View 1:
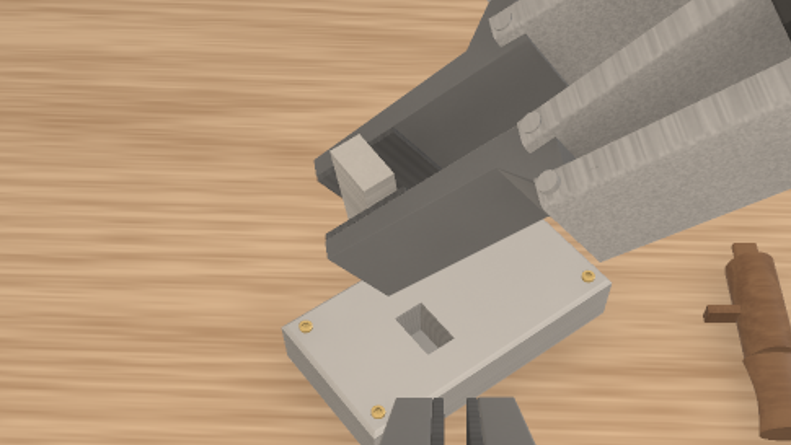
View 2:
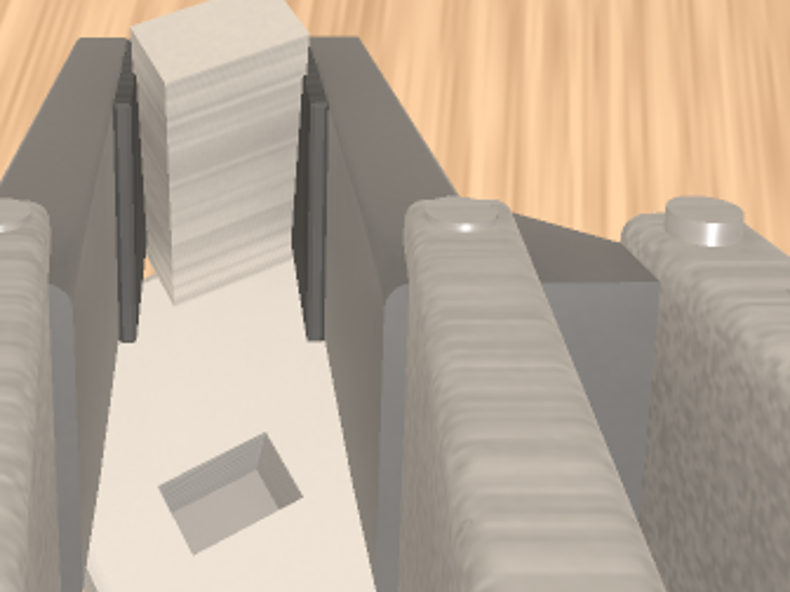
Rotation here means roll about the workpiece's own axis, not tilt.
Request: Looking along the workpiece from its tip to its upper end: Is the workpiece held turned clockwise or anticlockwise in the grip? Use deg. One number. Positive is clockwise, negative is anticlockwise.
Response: 25
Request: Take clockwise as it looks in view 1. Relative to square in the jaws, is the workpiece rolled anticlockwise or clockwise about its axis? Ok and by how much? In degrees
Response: 25° anticlockwise
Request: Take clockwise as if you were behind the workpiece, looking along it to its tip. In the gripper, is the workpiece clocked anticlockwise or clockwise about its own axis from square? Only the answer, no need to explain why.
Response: anticlockwise
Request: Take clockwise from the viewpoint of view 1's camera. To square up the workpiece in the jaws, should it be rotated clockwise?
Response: yes
